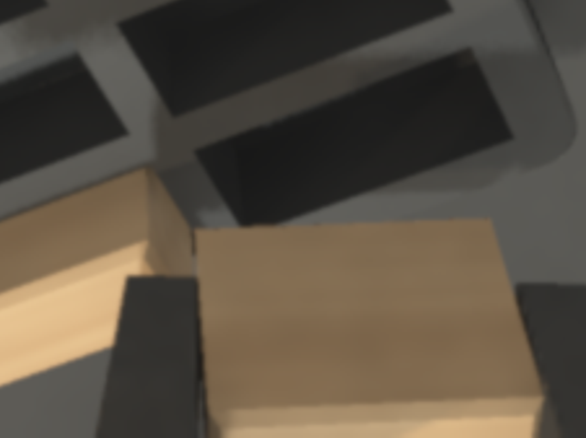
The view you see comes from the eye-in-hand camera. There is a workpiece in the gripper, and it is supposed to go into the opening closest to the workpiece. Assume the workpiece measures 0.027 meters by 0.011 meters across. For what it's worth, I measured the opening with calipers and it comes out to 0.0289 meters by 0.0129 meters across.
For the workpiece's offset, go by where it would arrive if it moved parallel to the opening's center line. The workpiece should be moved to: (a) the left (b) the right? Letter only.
b

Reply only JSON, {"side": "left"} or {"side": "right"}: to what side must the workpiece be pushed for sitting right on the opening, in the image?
{"side": "right"}

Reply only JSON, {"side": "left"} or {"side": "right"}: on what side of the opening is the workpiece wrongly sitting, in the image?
{"side": "left"}

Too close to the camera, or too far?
Too far.

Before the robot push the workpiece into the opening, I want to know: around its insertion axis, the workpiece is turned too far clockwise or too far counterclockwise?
Too far clockwise

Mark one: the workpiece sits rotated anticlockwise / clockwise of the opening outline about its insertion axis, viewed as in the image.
clockwise
